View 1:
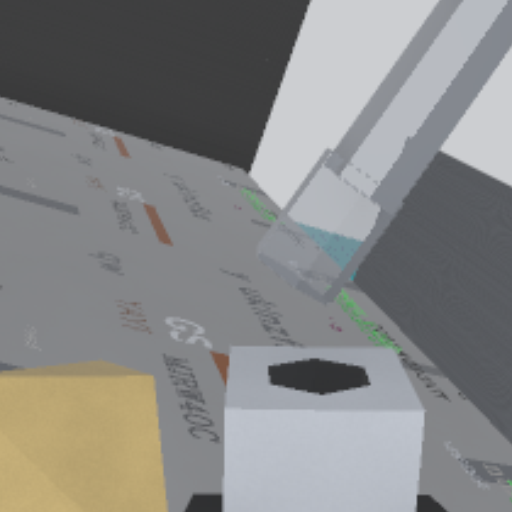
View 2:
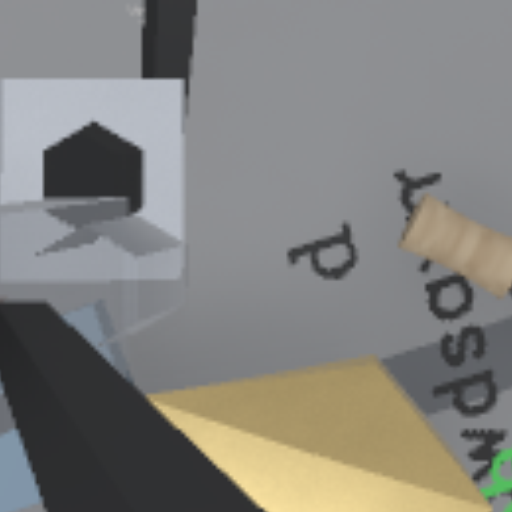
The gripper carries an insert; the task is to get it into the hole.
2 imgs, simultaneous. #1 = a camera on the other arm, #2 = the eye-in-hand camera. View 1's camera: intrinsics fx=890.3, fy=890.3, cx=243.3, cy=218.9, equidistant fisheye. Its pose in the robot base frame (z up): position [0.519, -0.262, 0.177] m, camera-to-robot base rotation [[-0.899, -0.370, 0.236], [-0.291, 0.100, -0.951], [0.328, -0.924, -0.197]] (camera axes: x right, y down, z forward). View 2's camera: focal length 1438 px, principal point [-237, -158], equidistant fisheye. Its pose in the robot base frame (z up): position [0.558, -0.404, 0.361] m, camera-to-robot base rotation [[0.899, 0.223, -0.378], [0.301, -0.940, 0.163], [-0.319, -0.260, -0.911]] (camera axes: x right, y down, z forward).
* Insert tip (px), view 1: [291, 277]
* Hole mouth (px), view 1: [318, 375]
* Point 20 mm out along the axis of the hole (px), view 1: [323, 257]
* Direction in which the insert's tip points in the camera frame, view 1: [-0.58, 0.81, 0.11]
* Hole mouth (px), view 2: [93, 180]
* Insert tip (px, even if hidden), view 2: [139, 273]
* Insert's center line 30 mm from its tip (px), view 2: [63, 294]
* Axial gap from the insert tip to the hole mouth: 13.6 mm
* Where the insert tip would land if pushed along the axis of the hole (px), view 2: [118, 266]
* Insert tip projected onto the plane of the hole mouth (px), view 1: [288, 350]
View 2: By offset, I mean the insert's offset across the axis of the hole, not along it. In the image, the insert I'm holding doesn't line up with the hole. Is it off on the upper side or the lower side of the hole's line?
lower
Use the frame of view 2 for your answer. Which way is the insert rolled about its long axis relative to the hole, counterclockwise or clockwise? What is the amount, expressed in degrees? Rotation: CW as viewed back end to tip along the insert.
Counterclockwise, 1 degree
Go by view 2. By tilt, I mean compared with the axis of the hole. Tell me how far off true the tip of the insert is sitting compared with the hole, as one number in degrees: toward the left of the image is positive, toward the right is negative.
-34°
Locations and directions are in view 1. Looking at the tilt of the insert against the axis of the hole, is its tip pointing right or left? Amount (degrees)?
Left, 34 degrees
